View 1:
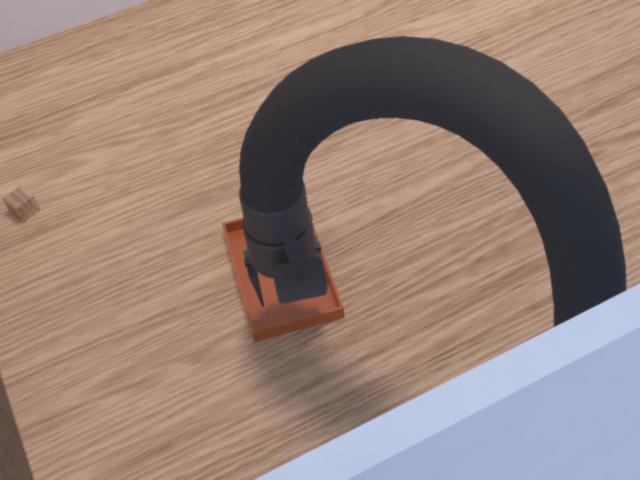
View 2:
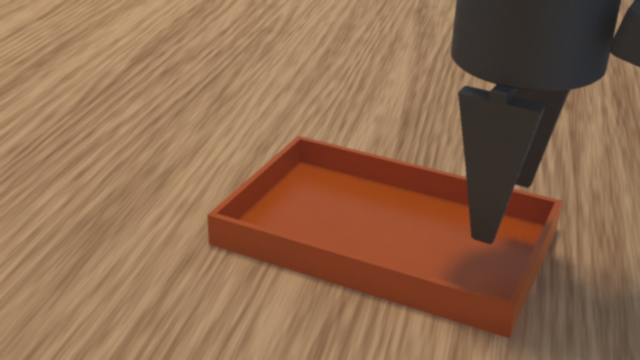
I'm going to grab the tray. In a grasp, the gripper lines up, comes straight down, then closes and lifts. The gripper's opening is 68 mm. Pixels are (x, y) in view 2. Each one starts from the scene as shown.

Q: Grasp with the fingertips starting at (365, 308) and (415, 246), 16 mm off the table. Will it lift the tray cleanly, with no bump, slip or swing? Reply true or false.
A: true

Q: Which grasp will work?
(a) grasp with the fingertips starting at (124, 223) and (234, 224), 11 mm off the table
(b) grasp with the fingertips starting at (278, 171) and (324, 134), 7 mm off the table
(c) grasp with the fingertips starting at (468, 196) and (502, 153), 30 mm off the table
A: (a)

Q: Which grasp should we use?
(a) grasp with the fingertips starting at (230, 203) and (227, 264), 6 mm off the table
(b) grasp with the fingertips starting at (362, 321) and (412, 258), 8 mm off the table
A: (b)

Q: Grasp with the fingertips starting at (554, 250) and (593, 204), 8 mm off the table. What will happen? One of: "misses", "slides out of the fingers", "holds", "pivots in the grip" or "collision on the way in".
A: collision on the way in

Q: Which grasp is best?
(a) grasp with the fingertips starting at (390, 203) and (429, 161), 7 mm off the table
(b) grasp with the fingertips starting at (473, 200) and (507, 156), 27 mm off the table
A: (a)
